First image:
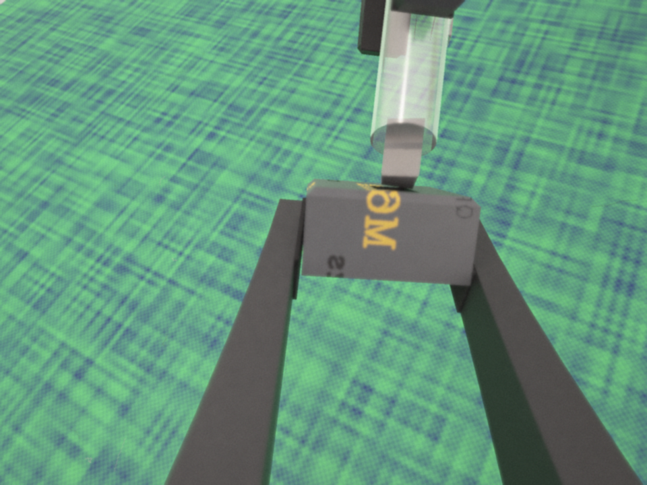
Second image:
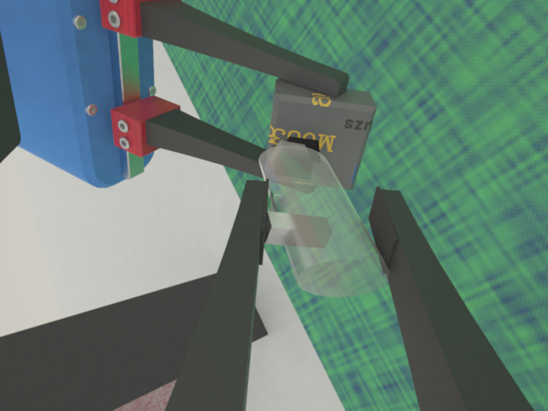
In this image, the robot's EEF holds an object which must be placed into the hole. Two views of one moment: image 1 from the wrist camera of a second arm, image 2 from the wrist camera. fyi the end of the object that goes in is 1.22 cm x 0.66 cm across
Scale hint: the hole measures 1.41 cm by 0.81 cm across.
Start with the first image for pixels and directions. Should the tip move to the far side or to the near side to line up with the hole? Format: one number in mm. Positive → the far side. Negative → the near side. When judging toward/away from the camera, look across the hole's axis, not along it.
4

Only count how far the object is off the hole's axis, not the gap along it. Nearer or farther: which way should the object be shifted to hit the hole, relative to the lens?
Farther

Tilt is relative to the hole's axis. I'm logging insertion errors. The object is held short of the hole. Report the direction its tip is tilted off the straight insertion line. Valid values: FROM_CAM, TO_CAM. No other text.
TO_CAM

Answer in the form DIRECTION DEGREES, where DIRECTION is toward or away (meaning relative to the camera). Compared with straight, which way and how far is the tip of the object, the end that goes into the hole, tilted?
toward 14

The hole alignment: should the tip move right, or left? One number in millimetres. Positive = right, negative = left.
-1

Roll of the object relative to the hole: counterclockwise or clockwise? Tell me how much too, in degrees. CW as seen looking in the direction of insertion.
10° clockwise

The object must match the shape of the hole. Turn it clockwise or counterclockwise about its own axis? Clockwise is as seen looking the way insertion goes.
counterclockwise

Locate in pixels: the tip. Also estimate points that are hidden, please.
(398, 181)

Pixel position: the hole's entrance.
(391, 188)

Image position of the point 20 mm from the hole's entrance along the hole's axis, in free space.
(402, 84)

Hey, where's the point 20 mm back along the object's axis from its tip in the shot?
(409, 79)

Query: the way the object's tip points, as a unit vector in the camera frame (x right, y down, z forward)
[-0.12, 0.99, -0.06]

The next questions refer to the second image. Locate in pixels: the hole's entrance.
(301, 149)

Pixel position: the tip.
(289, 150)

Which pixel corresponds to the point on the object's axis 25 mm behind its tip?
(309, 197)

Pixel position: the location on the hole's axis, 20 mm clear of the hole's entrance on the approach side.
(303, 180)

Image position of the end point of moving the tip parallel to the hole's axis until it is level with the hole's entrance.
(289, 148)

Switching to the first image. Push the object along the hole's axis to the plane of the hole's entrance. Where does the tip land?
(397, 190)
